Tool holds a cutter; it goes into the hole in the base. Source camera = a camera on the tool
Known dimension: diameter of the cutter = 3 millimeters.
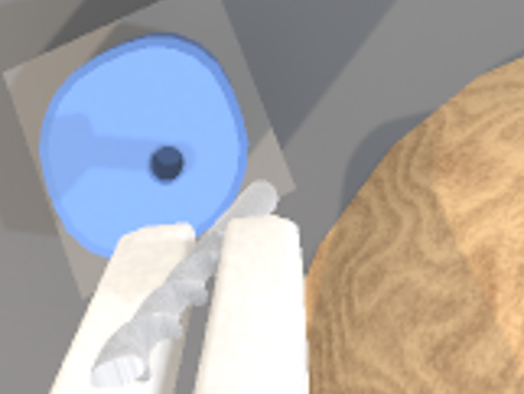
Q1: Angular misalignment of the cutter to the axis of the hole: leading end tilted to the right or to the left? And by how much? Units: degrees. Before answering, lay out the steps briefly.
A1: Leading end at (261,197)
30 mm back along its center line: (193,280)
If it were straight, that would be at (283,272)
The difference has a component of 90.2 px to the left
At about 15.05 px/mm, that's 90.2 / 15.05 = 6.0 mm
Its rear end leans asin(6.0 / 30) = 12° that way, so its leading end points to the right
So: 12° right
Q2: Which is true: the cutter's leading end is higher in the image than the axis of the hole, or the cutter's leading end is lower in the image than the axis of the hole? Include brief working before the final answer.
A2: Leading end at (261,197), hole at (167,163)
Gap along the axis ≈ 17.2 mm
Pushed straight in, it lands at (253,170)
Its miss has a component of 8.1 px toward the bottom of the picture
Scale that way ≈ 10.51 px/mm
Offset = 8.1 / 10.51 = 0.8 mm
So: lower
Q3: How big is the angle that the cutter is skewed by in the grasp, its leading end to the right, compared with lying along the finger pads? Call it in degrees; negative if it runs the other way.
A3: 0
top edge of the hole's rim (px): (168,146)
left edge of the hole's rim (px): (150,164)
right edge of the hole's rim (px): (183,163)
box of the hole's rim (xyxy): [150, 146, 183, 181]
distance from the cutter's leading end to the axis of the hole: 8.9 mm
